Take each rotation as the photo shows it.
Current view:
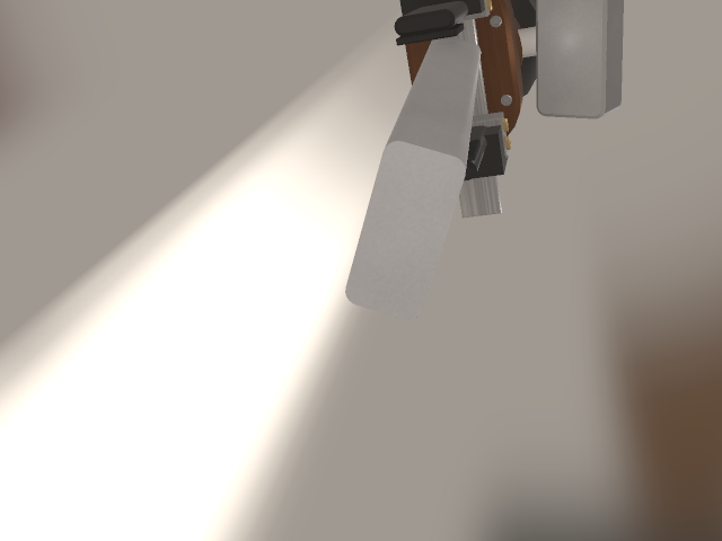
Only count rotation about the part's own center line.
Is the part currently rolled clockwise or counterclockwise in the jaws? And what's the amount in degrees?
Clockwise, 25°
